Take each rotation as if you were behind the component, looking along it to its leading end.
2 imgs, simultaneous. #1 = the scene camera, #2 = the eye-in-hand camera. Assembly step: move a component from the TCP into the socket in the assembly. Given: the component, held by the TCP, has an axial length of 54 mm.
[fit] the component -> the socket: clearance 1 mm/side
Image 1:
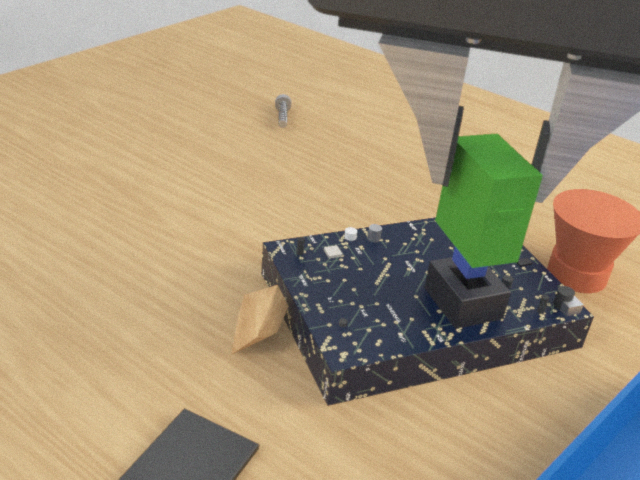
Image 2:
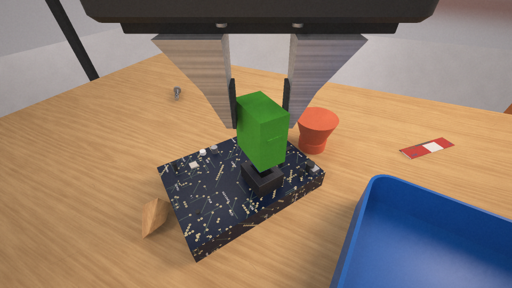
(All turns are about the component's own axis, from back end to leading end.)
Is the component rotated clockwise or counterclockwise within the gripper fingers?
counterclockwise
